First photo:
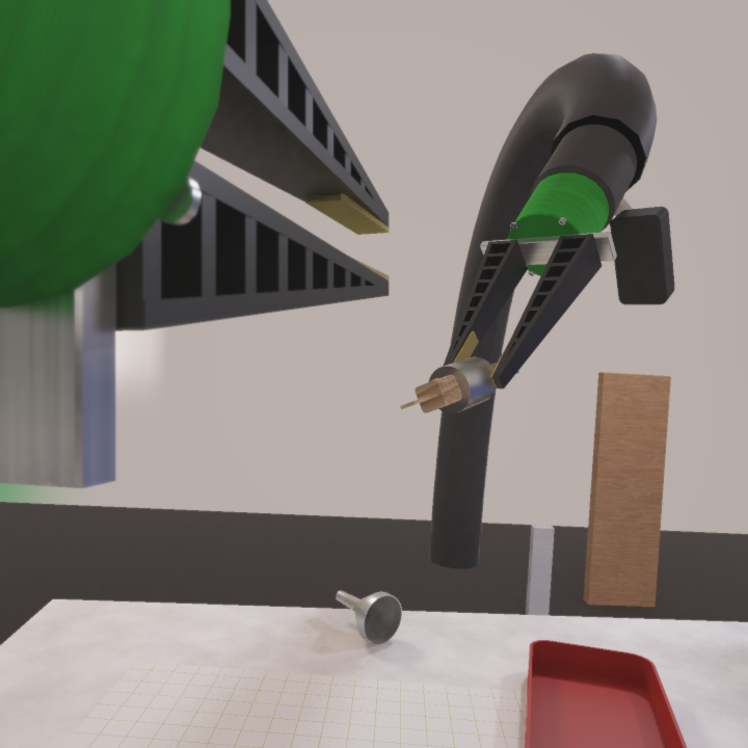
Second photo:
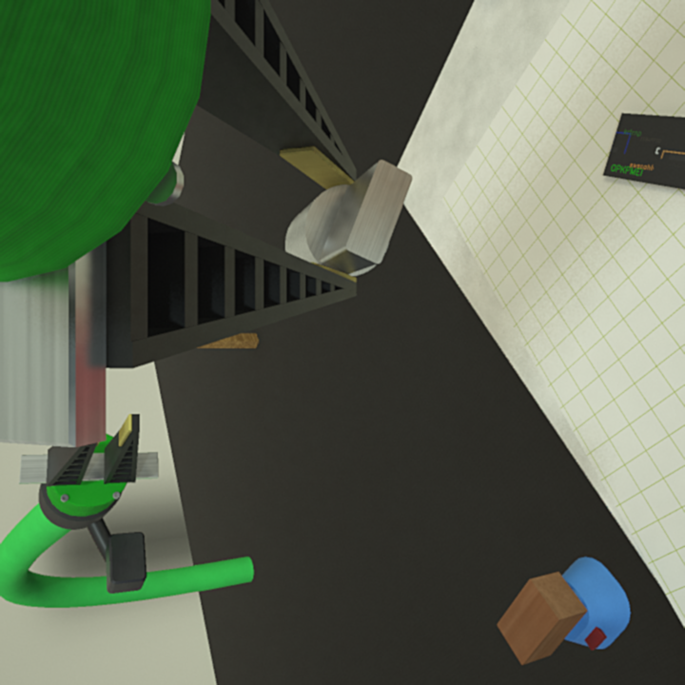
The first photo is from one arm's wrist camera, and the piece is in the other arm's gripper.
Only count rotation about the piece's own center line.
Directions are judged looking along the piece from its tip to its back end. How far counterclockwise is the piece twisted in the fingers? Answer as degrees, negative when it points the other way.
21.7
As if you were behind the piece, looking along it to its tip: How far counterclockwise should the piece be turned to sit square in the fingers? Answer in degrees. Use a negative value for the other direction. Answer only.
21.7
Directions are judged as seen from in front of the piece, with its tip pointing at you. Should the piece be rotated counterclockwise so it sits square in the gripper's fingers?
no
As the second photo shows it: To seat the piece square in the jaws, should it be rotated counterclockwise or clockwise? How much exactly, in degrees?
counterclockwise, 21.7°
